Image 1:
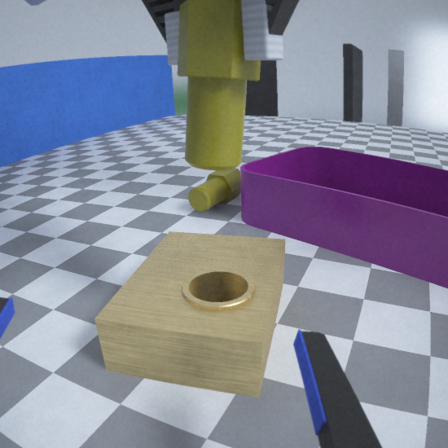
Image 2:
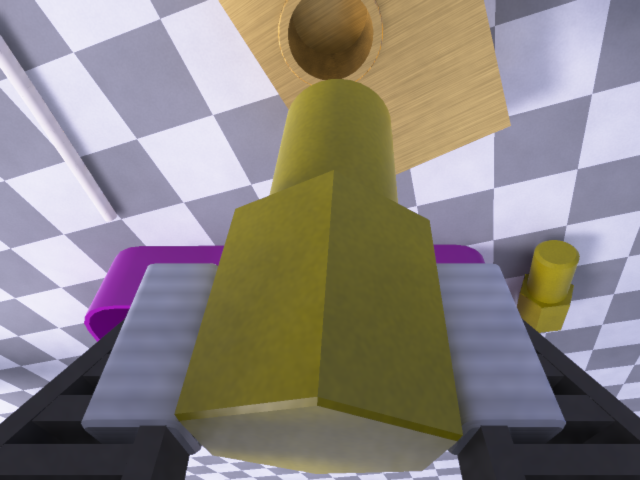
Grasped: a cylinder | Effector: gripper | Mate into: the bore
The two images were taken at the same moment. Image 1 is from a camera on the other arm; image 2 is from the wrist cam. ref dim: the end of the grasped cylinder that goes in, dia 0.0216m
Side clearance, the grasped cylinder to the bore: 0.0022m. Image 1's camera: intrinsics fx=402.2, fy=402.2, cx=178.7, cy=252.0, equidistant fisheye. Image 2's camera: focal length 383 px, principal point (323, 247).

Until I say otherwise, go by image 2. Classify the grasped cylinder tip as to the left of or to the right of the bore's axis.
Right
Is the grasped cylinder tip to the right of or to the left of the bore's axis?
Right
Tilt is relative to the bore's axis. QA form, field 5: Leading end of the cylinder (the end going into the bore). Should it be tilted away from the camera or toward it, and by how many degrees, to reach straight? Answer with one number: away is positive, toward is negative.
5°
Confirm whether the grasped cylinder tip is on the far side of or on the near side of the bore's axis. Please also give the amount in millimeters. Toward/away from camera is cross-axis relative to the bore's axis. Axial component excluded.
0.7 mm to the far side
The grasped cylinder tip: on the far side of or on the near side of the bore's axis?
Far side
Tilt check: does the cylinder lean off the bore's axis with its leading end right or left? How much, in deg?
4 deg right
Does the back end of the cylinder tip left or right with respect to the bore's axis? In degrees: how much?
4 deg left
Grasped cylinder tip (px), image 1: (212, 165)
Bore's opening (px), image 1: (218, 285)
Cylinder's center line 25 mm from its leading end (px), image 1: (216, 100)
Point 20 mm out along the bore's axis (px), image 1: (216, 243)
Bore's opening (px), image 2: (330, 37)
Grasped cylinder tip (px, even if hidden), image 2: (338, 124)
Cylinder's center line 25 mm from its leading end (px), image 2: (332, 209)
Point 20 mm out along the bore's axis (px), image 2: (331, 62)
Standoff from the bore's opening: 52.7 mm
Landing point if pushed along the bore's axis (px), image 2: (333, 39)
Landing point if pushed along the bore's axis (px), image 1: (217, 284)
